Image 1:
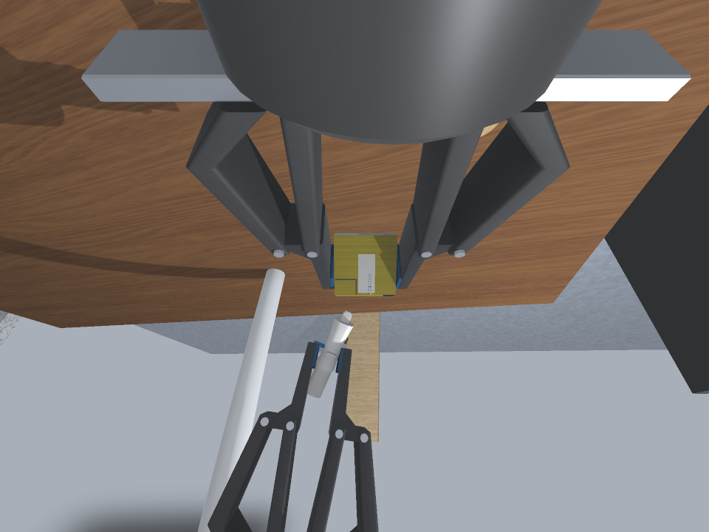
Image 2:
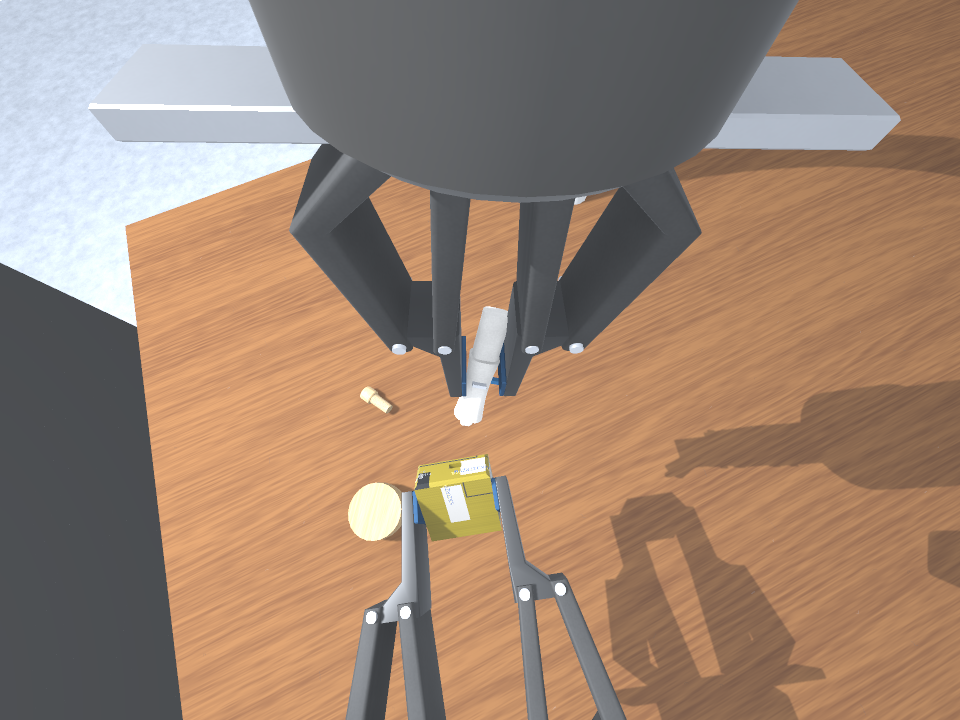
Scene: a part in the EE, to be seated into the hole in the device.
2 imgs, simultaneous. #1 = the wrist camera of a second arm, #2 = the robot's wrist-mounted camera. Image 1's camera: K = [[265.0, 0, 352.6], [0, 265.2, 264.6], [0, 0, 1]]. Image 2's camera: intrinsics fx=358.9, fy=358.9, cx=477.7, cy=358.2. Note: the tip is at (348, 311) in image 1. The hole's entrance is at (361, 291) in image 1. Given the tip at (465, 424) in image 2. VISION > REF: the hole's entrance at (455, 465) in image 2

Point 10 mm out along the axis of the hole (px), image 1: (361, 306)
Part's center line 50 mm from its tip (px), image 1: (320, 375)
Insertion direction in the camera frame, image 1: [0.00, -0.98, -0.21]
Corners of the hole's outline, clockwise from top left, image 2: (448, 464), (461, 462), (461, 466), (448, 468)
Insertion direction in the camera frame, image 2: [0.18, 0.89, 0.41]
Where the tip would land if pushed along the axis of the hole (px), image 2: (471, 451)
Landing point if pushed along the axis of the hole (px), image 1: (348, 287)
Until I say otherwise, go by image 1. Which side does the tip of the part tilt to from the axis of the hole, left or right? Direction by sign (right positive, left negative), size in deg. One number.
23
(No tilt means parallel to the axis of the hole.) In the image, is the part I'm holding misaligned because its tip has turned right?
Yes
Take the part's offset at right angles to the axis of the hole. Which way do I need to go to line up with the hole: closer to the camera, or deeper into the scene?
Closer to the camera.
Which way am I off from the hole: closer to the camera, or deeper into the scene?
Deeper into the scene.
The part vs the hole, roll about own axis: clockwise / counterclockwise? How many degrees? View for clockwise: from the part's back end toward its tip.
Hard to tell from this view: probably between 9 deg clockwise and 19 deg counterclockwise. I'd look again from closer, or from another side.
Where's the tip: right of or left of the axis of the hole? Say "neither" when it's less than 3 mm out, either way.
Left
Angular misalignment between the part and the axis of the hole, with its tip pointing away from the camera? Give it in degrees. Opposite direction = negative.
9
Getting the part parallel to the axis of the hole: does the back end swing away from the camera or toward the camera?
Away
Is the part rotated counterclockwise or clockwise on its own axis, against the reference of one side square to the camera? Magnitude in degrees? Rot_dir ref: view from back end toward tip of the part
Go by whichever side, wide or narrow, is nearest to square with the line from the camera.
Can't tell exactly from this view: somewhere between 23 deg clockwise and 29 deg counterclockwise. I'd look again from closer, or from another side.
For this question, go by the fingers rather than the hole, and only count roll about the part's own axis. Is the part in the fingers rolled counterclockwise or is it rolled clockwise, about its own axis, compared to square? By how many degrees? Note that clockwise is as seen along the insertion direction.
Hard to tell from this view: somewhere between 18 deg clockwise and 10 deg counterclockwise. I'd look again from closer, or from another side.
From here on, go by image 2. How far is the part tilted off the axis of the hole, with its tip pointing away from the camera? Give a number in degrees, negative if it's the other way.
12
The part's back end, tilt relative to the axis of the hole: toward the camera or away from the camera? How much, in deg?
Toward, 12 deg
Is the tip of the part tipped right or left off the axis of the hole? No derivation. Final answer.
Left
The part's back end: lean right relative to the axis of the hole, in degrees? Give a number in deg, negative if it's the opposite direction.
22
